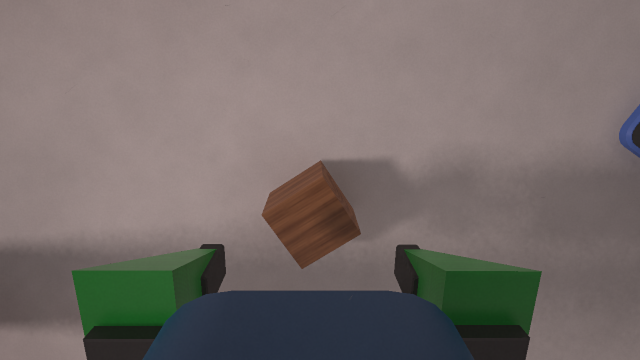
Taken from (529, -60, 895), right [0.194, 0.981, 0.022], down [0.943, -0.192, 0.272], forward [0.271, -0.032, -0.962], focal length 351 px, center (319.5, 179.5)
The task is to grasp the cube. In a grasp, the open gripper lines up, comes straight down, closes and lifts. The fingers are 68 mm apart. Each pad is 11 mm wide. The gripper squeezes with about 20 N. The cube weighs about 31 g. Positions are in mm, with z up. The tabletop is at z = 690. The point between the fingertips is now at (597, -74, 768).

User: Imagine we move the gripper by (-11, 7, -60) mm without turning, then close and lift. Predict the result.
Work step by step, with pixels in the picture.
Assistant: Open fingertips: (257, 186) and (379, 187)
Their height above the table: 18 mm
Way in: clear.
The fingers overlap it by 19 mm from their tips.
Width at the pads: 42 mm
Once gripped, the pads press on it about 20° from head-on.
Weight: about 31 g
Center of mass: (311, 211), 15 mm horizontally from the middle of where it's gripped
The pads can hold that.
Answer: It's held firmly, and lifts cleanly.
